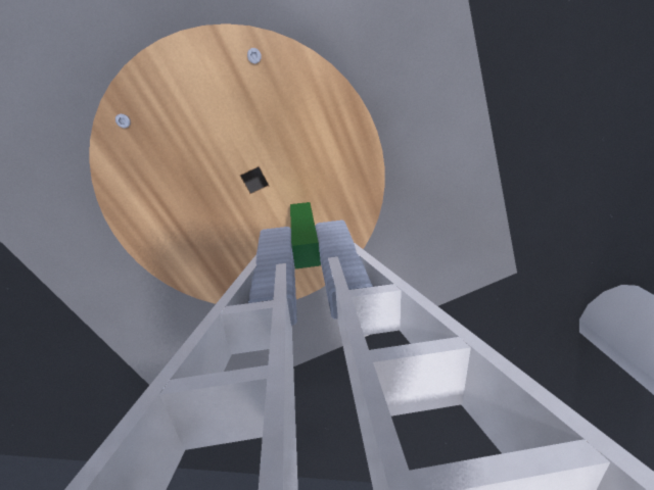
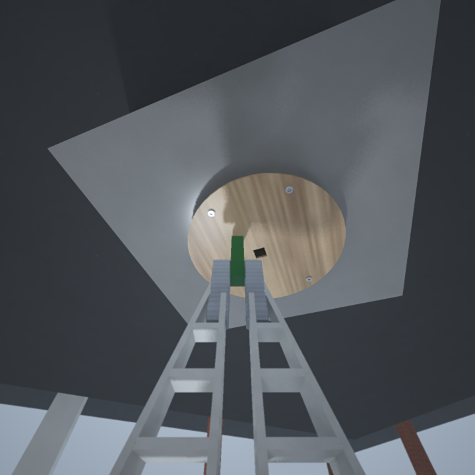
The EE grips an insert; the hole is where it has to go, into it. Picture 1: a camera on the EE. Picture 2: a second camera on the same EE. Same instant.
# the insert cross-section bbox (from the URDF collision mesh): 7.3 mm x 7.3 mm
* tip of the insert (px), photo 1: (301, 212)
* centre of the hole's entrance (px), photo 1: (254, 180)
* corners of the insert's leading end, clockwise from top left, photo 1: (289, 204), (310, 201), (312, 220), (292, 222)
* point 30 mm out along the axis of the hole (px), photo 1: (246, 209)
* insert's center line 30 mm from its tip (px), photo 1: (305, 249)
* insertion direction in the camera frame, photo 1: [-0.13, -0.43, 0.89]
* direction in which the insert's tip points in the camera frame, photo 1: [-0.12, -0.44, 0.89]
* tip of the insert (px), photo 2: (237, 240)
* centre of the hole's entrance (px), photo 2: (260, 253)
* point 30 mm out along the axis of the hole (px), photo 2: (264, 287)
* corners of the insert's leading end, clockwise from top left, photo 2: (231, 235), (243, 235), (243, 245), (231, 245)
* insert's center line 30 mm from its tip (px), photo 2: (237, 275)
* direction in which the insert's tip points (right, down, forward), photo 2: [0.00, -0.59, 0.81]
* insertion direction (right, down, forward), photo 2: [0.01, -0.59, 0.81]
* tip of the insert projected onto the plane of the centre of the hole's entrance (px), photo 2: (237, 237)
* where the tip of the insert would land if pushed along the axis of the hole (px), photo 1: (300, 209)
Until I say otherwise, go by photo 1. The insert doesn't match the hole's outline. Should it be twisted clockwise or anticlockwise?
anticlockwise
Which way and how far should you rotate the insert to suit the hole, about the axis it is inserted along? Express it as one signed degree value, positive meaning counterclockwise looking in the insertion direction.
+19°
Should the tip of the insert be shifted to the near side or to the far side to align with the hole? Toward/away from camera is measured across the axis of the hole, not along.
near side
